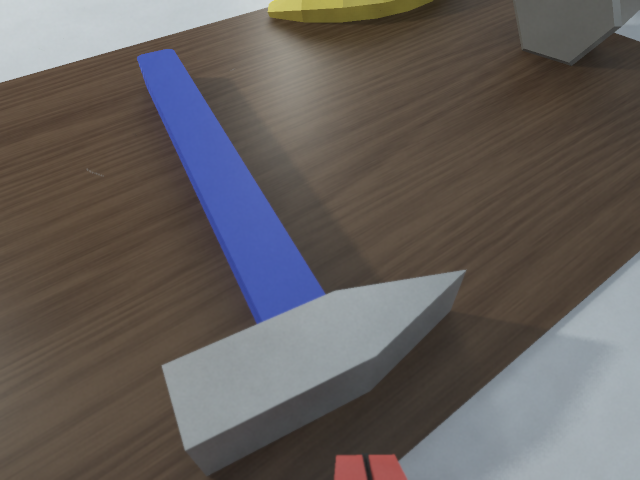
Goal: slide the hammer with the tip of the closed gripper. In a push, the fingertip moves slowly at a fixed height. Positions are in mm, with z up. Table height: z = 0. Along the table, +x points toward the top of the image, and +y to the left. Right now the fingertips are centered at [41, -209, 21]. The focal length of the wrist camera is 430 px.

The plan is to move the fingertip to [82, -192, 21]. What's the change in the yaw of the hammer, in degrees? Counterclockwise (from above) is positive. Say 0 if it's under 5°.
0

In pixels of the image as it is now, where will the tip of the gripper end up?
[302, 329]
